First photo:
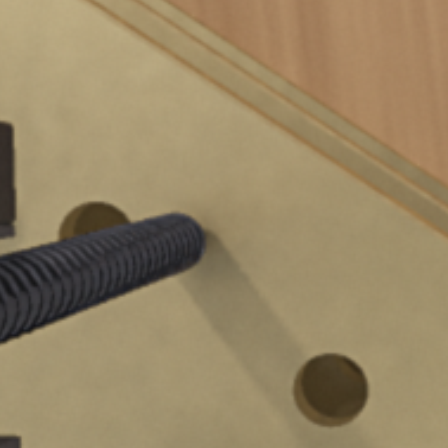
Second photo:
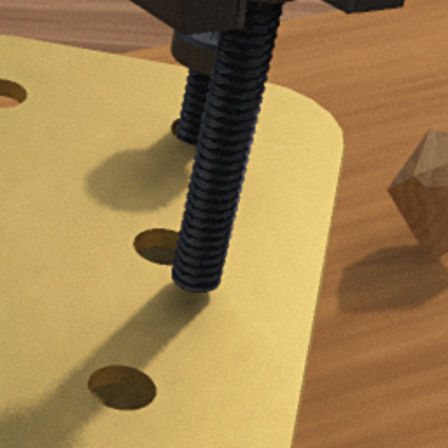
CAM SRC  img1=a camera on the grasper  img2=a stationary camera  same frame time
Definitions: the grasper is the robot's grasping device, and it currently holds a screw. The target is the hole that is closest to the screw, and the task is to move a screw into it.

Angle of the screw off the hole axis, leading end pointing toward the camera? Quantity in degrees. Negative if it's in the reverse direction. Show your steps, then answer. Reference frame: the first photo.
If it were straight, the screw would be seen about 25° from end-on
It's seen about 25° from end-on
Its back end leans 25 - 25 = 0°
Answer: 0

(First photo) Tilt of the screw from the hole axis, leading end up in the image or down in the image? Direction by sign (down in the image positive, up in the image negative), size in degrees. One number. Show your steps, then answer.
Leading end at x=177, y=241
20 mm back along its center line: x=60, y=279
If it were straight, that would be at x=60, y=279
The difference has a component of 0.0 px up in the image
At about 13.19 px/mm, that's 0.0 / 13.19 = 0.0 mm
Its back end leans asin(0.0 / 20) = 0° that way
Answer: 0

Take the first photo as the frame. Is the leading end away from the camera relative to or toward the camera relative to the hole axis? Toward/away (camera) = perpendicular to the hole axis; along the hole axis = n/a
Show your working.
The first photo: leading end at x=177, y=241, hole at x=96, y=239
The second photo: leading end at x=195, y=279, hole at x=164, y=246
Let g be the gap along the axis, d the offset away from the first photo's camera, and s the offset downward in the first photo
s ≈ 2.5 mm
In the first photo it looks -6.5 mm out along the axis: 0.48 g + 0.88 d - 0.02 s = -6.5
In the second photo it looks -3.1 mm out along the axis: 0.81 g + 0.4 d - 0.42 s = -3.1
Solving: g = 1.5 mm, d = -8.1 mm
Answer: toward

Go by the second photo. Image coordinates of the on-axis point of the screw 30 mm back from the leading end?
x=244, y=53

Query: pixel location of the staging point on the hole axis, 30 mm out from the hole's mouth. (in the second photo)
x=207, y=26

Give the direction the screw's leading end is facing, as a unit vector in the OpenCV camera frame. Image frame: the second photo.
[-0.03, 0.73, 0.68]

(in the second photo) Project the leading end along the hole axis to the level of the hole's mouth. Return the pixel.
x=193, y=288

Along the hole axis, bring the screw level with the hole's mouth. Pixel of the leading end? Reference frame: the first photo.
x=184, y=239
